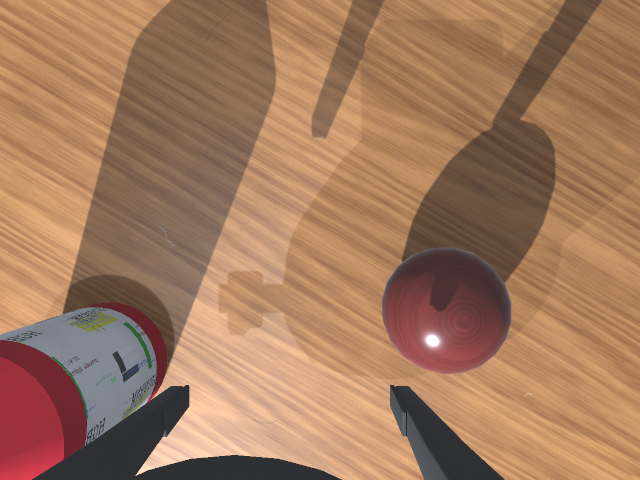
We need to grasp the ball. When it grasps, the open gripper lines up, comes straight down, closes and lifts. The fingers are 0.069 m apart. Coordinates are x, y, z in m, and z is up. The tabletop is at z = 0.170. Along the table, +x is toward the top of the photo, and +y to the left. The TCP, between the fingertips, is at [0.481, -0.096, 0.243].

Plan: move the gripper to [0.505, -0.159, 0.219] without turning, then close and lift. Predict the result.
It slips out of the fingers as they lift.

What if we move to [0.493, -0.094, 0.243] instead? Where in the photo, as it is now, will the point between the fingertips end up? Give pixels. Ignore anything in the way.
[283, 360]

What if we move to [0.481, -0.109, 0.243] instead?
[328, 395]
